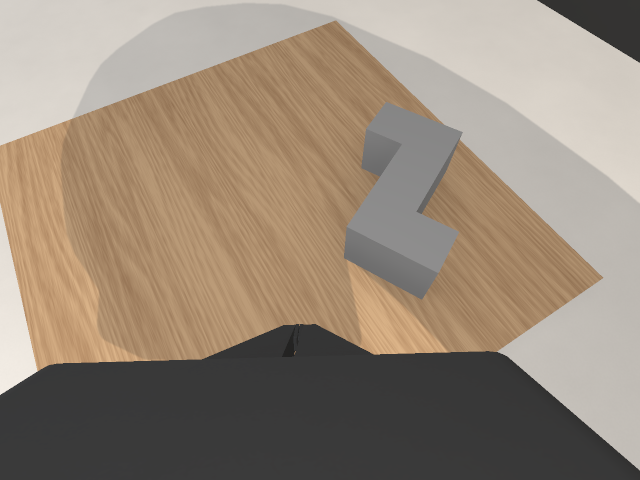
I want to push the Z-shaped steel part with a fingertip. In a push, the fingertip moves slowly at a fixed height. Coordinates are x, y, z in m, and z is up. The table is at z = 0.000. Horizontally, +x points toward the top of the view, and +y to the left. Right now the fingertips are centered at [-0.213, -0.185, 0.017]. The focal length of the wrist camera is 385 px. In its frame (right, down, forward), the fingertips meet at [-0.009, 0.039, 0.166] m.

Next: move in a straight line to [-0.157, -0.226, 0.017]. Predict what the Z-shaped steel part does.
It slides along with almost no turn.
